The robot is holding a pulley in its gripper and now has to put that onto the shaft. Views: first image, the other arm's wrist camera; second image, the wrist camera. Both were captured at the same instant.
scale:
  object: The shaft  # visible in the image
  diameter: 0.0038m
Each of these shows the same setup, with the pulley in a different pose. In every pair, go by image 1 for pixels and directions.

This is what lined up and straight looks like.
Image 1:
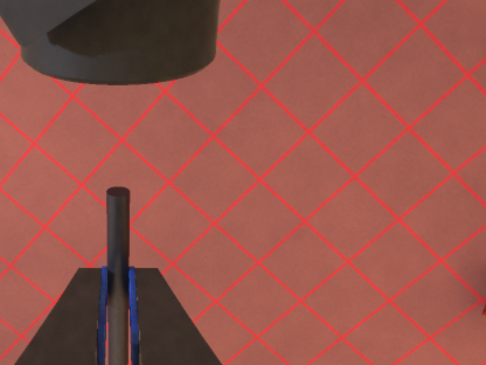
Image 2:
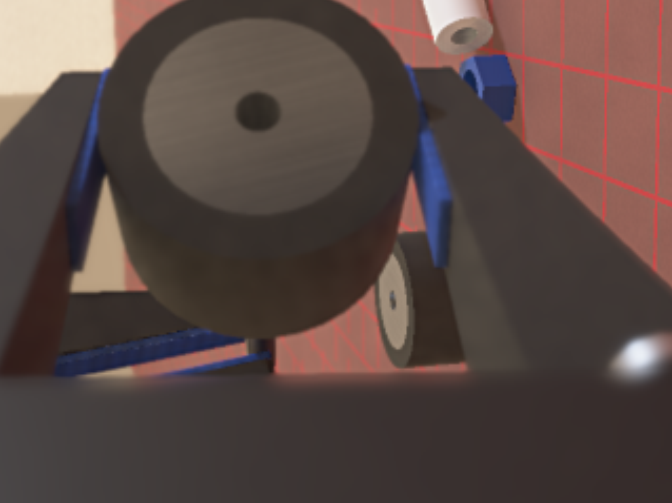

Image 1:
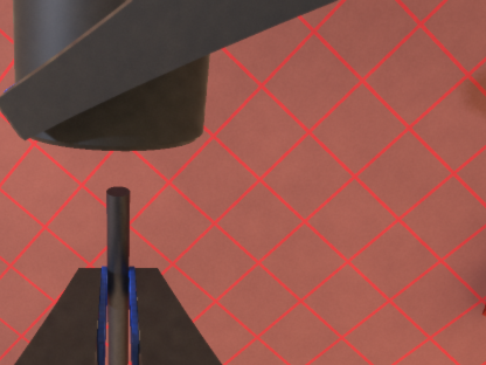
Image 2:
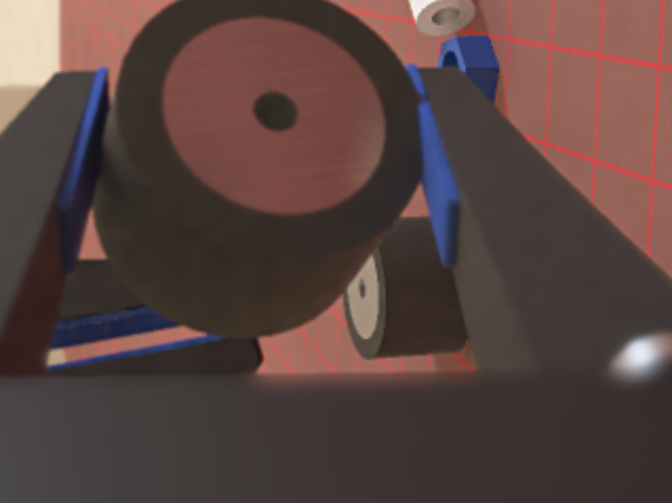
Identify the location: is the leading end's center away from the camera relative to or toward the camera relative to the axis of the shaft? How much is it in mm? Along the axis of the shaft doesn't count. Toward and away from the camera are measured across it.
toward, 2.4 mm
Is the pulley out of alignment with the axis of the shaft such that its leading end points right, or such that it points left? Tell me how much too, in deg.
left, 2°
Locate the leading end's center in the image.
(109, 131)

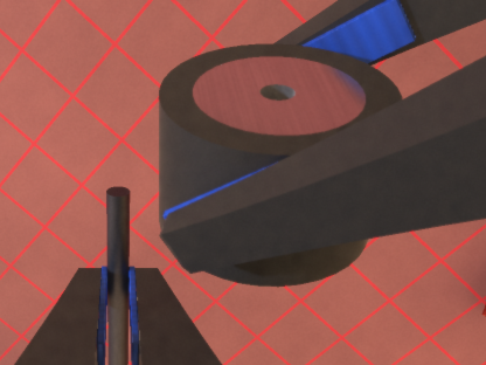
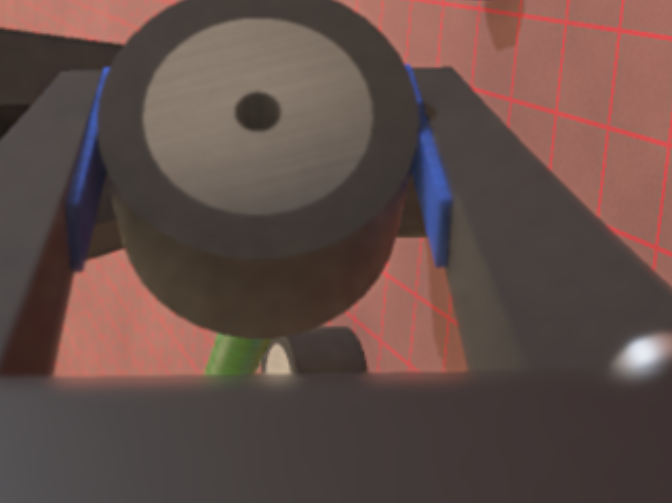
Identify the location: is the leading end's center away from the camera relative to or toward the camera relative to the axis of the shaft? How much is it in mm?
toward, 15.8 mm
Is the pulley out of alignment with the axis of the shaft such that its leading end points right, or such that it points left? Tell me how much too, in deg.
right, 1°
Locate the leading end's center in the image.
(261, 221)

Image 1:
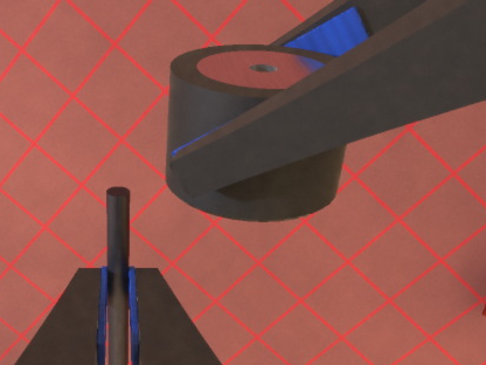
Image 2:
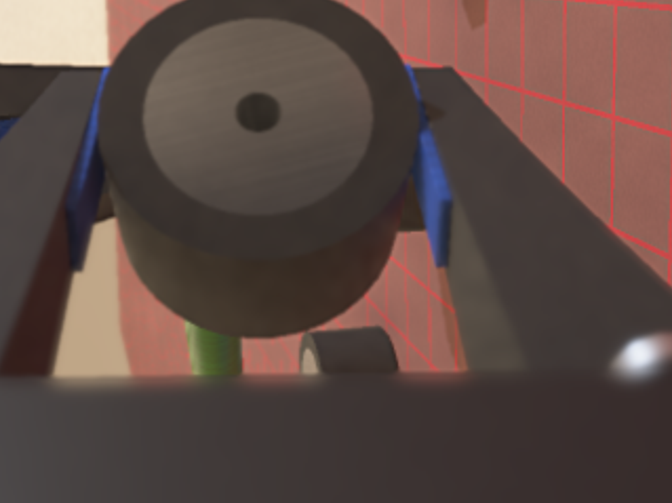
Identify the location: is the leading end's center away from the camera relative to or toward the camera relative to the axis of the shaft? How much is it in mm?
away, 4.7 mm
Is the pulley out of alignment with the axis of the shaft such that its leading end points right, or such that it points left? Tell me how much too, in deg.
0°
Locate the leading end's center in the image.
(249, 184)
